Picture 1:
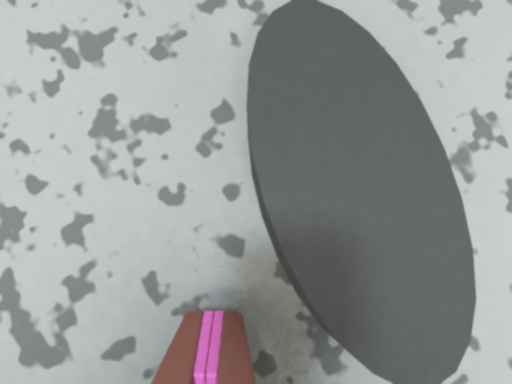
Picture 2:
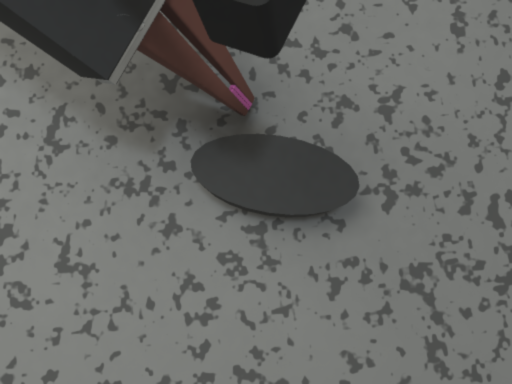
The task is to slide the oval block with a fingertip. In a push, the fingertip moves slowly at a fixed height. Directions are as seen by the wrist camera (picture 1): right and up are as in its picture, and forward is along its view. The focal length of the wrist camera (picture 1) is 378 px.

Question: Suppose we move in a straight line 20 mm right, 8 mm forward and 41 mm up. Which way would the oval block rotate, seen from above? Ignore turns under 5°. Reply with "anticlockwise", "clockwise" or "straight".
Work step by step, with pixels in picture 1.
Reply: The push goes from (214, 316) to (286, 162).
In picture 1, it goes mostly up.
The center of mass is at (343, 185).
The push's line passes left of the center of mass.
Pushing up, left of the center of mass, turns it clockwise.
Answer: clockwise

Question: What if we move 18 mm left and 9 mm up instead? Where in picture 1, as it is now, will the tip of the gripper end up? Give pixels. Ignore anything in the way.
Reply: (148, 283)
